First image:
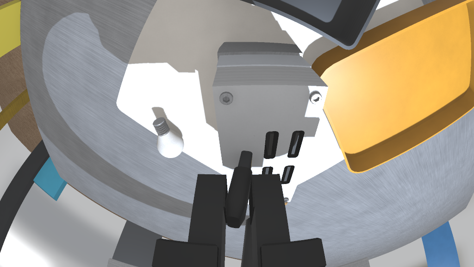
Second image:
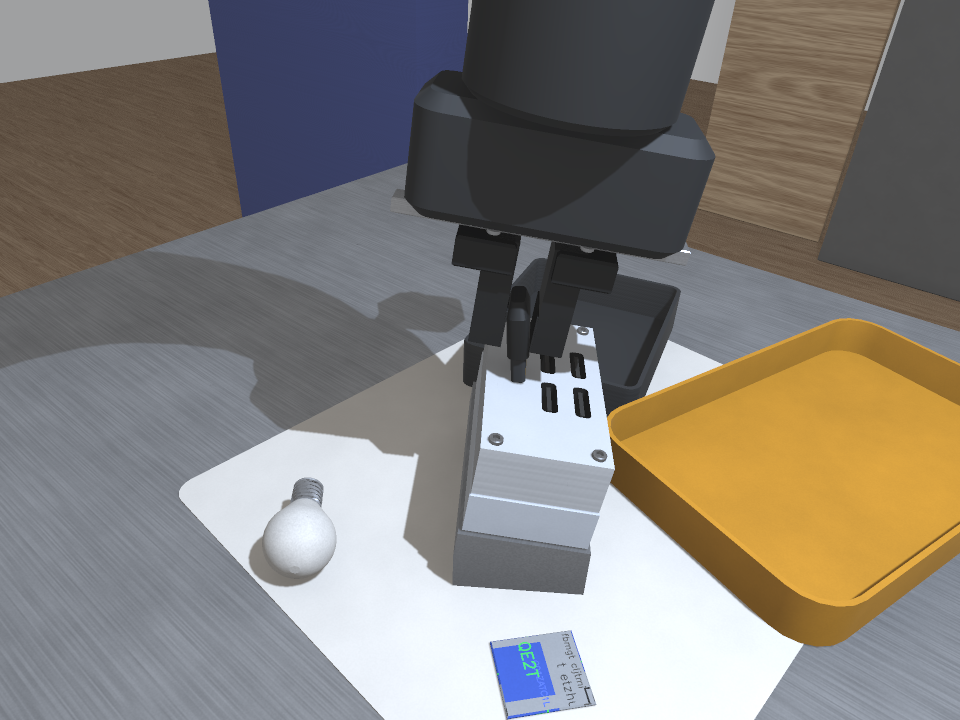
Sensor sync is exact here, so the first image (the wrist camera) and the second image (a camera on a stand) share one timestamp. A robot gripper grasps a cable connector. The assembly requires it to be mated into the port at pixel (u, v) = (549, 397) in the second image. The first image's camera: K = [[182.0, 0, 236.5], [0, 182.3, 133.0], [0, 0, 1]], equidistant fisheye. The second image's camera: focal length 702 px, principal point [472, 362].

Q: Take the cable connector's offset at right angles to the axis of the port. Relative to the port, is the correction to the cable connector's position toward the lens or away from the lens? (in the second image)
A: Toward the lens

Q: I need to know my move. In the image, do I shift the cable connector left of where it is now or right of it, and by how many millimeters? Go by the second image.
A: Right of it, 15.2 mm

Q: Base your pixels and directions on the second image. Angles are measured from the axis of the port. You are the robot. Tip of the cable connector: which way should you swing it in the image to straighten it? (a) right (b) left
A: b

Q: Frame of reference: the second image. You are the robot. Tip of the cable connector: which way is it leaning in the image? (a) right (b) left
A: a
